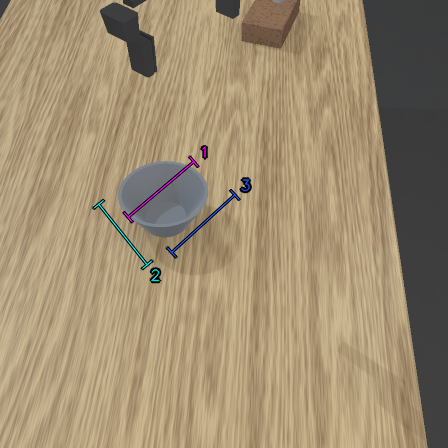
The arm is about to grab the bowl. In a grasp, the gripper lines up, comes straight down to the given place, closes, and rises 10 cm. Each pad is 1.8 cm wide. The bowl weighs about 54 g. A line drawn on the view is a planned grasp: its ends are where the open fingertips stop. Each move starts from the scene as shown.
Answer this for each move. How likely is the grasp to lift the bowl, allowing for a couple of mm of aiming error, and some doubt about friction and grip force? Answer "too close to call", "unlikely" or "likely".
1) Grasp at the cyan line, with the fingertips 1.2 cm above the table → unlikely
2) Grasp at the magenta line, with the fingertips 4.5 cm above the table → unlikely
